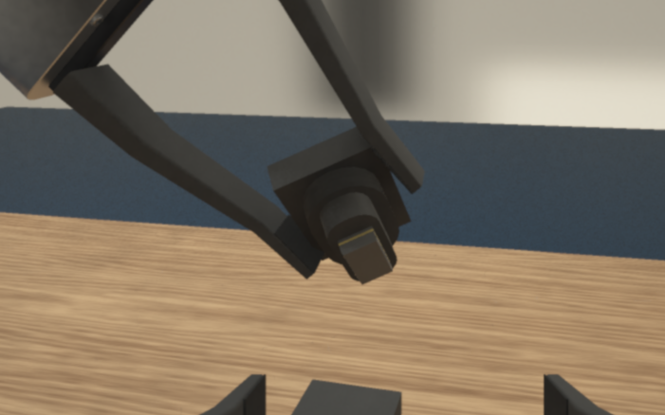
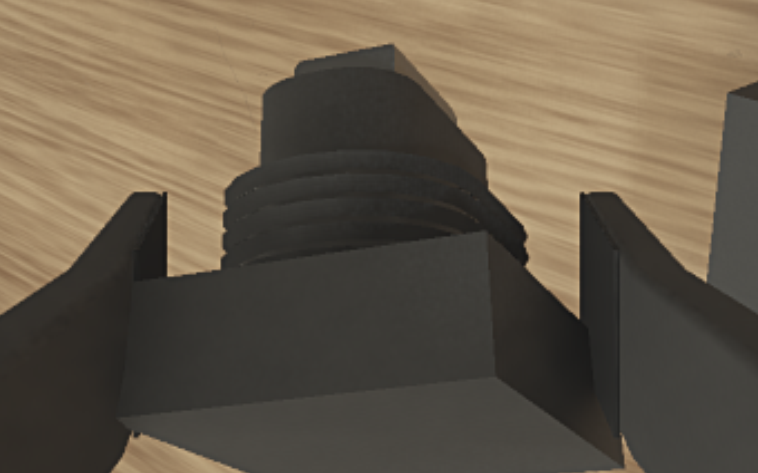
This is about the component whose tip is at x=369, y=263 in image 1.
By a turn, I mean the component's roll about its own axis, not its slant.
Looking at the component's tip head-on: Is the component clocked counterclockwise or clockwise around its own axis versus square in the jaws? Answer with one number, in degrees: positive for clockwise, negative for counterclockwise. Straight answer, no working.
+23

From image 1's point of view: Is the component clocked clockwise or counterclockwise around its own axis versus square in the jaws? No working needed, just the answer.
Clockwise
